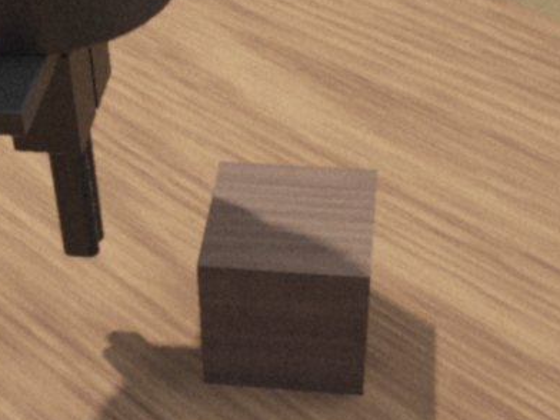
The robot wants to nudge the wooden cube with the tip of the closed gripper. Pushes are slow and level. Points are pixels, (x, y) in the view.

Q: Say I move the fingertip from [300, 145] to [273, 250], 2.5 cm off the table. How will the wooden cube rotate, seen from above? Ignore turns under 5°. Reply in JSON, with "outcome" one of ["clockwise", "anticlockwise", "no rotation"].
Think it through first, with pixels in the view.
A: In the view, it goes mostly down.
The center of mass is at [290, 276]. Projected to the push's height, it's at [290, 262].
The push's line passes left of the center of mass.
Pushing down, left of the center of mass, turns it counterclockwise.
Answer: {"outcome": "anticlockwise"}
